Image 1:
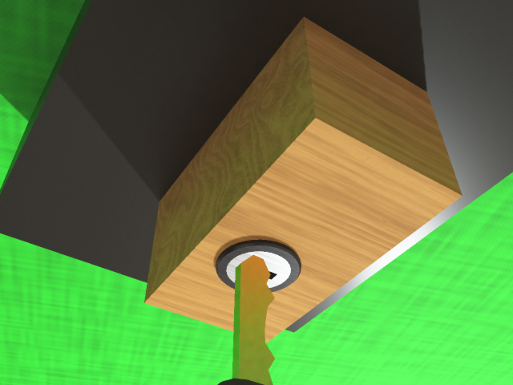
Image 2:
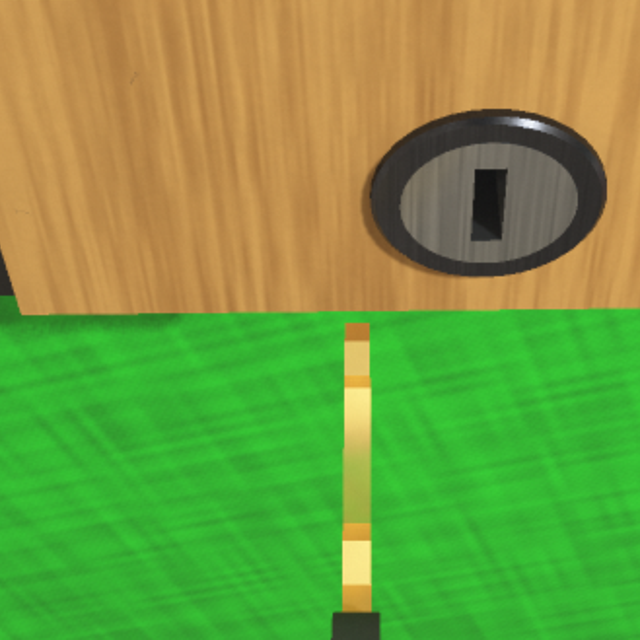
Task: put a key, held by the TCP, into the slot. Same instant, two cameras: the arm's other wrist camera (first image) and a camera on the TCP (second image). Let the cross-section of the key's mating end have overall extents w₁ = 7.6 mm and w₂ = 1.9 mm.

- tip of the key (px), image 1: [255, 259]
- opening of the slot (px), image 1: [258, 270]
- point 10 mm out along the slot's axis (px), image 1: [258, 311]
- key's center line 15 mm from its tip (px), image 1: [255, 330]
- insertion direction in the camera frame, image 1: [0.00, -0.73, 0.69]
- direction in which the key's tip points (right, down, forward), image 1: [0.00, -0.73, 0.69]
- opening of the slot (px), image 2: [488, 205]
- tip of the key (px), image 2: [357, 331]
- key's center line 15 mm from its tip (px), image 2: [357, 503]
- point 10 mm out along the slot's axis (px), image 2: [497, 308]
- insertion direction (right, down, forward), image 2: [0.00, -0.72, 0.69]
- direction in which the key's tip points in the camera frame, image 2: [0.00, -0.72, 0.69]
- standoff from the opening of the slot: 6.3 mm
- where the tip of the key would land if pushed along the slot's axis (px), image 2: [357, 268]
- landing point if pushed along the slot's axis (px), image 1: [255, 233]
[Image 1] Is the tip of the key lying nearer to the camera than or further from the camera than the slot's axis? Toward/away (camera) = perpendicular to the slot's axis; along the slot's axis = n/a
nearer
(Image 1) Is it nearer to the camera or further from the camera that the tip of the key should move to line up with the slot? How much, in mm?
12.6 mm further
